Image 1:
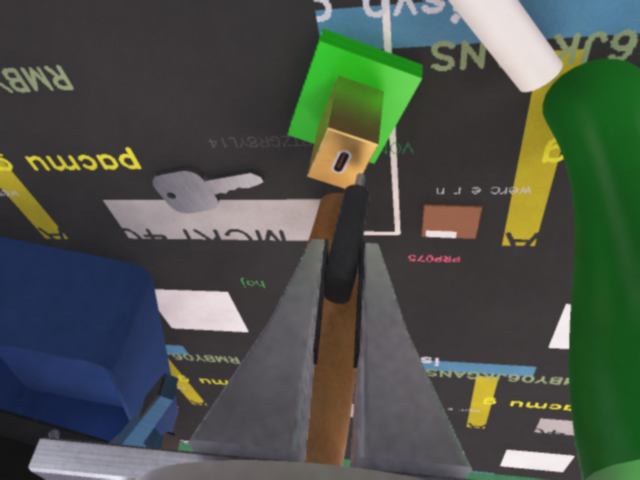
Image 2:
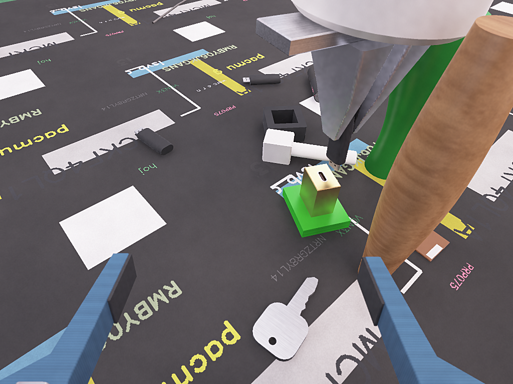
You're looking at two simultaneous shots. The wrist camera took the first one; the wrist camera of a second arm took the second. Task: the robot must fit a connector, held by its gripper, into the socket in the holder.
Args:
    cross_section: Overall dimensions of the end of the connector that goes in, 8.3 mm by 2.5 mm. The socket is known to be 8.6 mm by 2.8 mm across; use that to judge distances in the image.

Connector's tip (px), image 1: x=360, y=182
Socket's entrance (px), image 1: x=341, y=162
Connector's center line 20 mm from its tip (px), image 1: x=349, y=234
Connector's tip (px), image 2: x=333, y=166
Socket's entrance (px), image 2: x=322, y=176
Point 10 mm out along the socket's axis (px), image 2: x=325, y=164
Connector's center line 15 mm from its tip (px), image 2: x=337, y=148
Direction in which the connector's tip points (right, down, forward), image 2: [0.03, 0.67, 0.74]
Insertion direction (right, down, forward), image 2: [-0.03, 0.69, 0.73]
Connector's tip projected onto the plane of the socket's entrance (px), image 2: x=331, y=174
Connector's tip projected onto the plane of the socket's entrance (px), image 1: x=361, y=168
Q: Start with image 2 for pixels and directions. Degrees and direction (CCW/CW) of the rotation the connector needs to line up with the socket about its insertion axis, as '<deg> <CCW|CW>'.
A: 17 CW
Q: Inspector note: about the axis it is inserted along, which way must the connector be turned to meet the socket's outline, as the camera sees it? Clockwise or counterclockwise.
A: clockwise
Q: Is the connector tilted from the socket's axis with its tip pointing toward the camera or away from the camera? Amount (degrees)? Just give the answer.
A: 2 degrees away
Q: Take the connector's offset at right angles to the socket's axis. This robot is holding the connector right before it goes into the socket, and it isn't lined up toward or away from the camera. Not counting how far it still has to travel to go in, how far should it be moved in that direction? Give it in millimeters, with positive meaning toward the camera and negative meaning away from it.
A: +4 mm
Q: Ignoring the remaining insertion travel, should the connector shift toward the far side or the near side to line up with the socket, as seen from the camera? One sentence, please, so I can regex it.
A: It should shift toward the near side.
